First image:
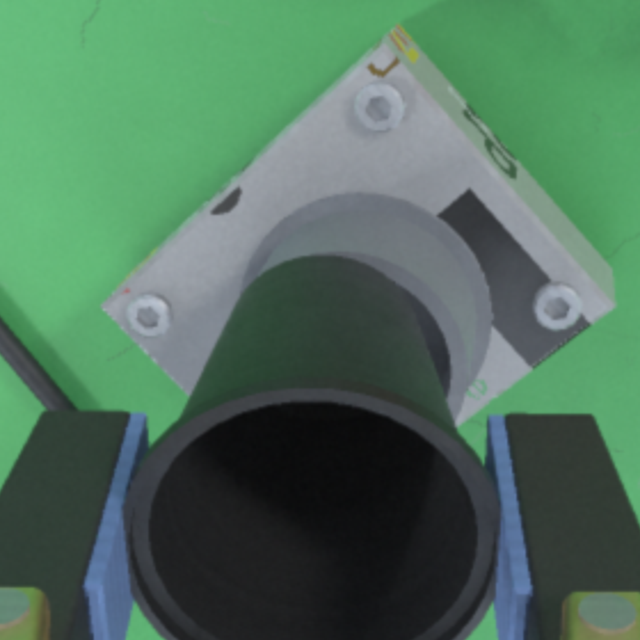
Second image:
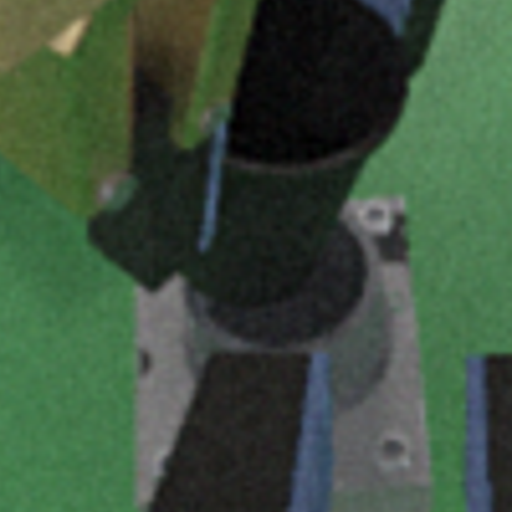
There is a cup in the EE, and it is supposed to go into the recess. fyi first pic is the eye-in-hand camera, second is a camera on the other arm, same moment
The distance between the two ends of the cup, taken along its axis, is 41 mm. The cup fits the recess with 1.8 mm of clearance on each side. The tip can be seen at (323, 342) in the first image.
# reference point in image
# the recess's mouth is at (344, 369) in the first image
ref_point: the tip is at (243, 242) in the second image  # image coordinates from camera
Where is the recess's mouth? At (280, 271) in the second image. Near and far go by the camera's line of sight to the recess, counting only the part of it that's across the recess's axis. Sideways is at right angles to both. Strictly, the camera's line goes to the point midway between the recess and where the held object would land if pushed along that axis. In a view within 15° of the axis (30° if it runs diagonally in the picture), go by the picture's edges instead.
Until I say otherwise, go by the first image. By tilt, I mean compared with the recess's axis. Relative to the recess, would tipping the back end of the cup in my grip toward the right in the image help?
No

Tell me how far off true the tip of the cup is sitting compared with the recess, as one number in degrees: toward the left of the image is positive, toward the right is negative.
10°
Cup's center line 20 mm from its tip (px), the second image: (256, 162)
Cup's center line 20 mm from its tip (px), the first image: (318, 431)
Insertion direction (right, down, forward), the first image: [0.15, -0.41, 0.90]
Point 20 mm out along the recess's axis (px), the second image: (271, 196)
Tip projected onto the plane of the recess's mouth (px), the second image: (246, 261)
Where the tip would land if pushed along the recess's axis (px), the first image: (330, 327)
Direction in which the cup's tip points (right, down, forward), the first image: [0.01, -0.52, 0.85]
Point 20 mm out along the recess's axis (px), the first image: (318, 438)
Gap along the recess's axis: 5.0 mm

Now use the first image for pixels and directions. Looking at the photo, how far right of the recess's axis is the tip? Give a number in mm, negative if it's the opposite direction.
-3.6

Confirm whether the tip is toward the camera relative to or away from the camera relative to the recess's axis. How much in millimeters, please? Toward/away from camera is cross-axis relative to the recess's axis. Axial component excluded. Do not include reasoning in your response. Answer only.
4.5 mm toward

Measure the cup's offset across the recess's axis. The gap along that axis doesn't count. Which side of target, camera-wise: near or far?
Near.

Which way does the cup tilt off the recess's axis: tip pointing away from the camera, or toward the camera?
Toward
